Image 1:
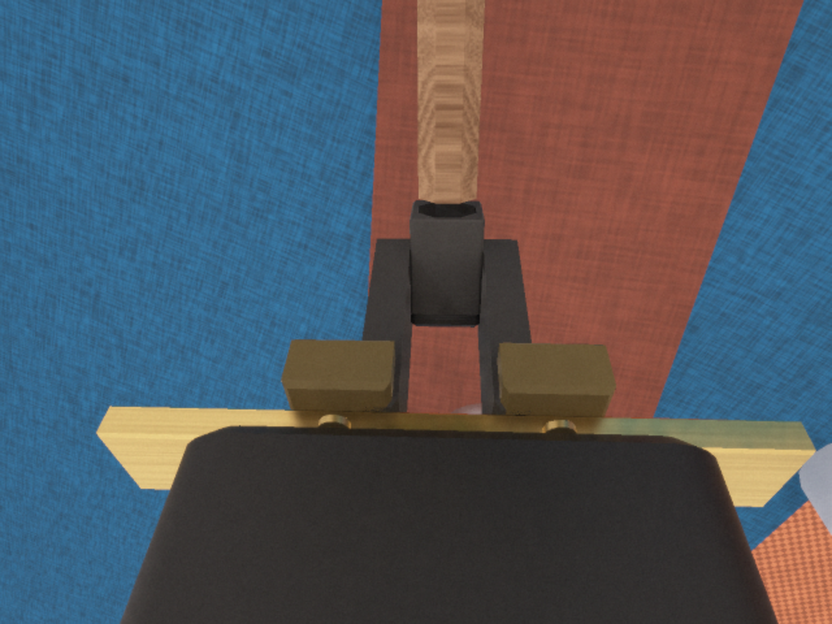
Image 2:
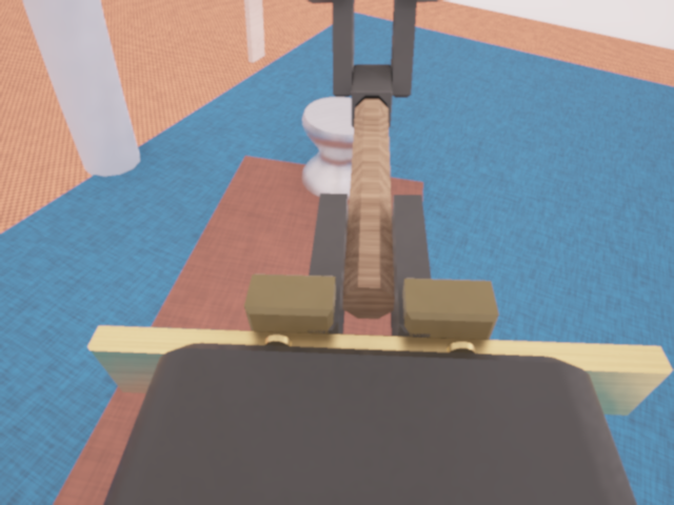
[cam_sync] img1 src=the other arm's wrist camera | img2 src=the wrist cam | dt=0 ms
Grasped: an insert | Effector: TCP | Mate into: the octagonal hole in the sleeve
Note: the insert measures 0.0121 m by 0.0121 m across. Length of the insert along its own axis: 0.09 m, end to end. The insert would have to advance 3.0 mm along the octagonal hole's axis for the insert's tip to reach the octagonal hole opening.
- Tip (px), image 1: (447, 195)
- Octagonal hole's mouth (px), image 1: (447, 209)
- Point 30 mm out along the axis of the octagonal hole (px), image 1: (449, 55)
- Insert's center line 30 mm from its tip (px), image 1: (450, 38)
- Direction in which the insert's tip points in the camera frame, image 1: [0.01, 0.89, 0.45]
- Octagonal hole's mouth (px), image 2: (371, 110)
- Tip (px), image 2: (371, 114)
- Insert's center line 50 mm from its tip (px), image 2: (370, 197)
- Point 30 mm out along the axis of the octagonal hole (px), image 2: (370, 154)
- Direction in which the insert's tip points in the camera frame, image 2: [0.06, -0.71, 0.70]
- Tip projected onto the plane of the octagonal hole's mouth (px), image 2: (371, 110)
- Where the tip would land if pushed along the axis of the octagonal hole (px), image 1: (447, 209)
